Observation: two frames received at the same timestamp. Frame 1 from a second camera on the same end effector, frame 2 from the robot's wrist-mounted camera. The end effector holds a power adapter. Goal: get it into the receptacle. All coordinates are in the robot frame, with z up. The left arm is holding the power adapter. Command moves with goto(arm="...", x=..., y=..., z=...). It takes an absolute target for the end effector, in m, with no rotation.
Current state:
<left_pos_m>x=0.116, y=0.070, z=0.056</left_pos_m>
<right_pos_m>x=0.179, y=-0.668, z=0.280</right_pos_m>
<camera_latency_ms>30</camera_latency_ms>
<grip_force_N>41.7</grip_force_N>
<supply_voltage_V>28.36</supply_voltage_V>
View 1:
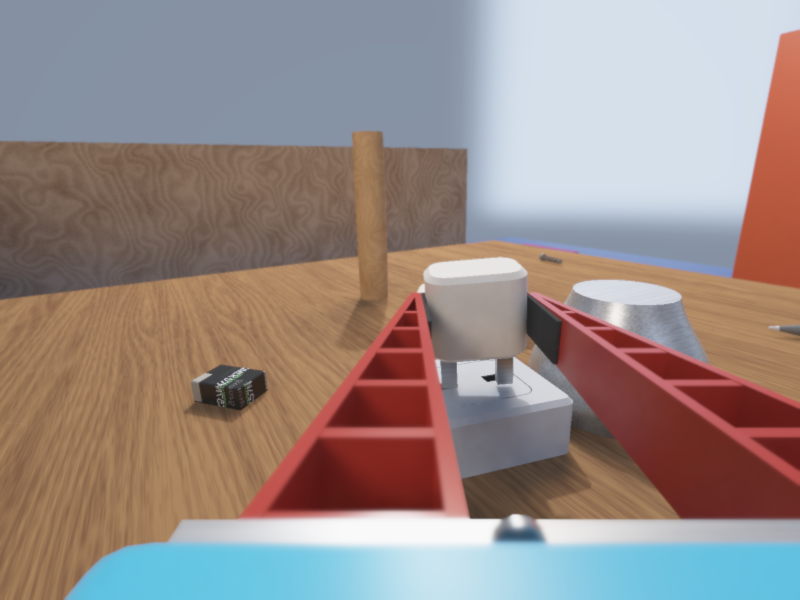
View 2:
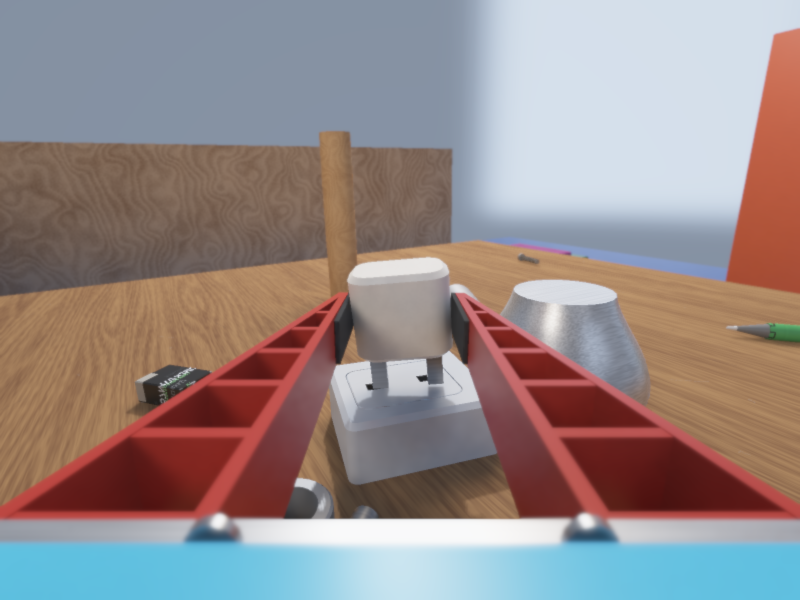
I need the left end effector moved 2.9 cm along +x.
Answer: goto(arm="left", x=0.145, y=0.070, z=0.056)
